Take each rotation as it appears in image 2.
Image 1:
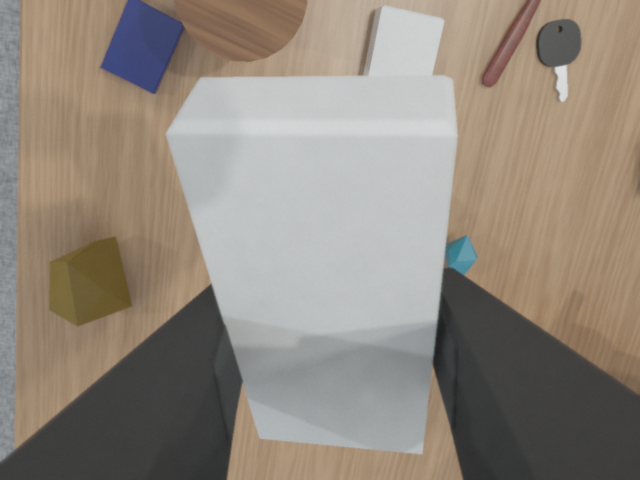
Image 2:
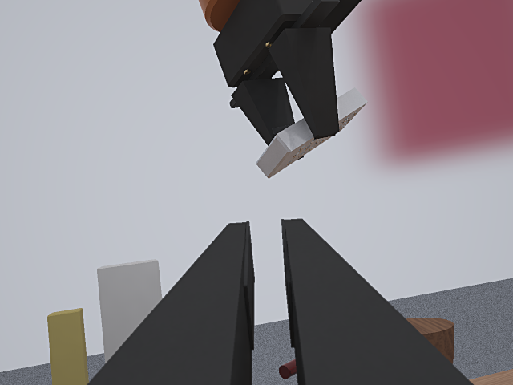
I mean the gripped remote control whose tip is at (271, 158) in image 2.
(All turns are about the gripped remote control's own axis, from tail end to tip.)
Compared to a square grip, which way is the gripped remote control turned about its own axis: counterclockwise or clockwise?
Counterclockwise
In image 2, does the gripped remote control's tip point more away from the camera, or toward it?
Toward
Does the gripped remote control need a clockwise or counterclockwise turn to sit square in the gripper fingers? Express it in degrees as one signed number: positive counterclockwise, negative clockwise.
-9
